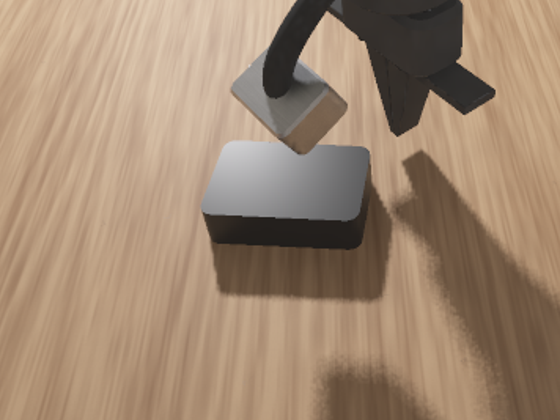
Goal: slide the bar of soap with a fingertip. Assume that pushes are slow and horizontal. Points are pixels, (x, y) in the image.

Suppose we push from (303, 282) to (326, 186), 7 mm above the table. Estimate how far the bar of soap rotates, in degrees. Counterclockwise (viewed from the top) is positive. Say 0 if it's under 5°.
44
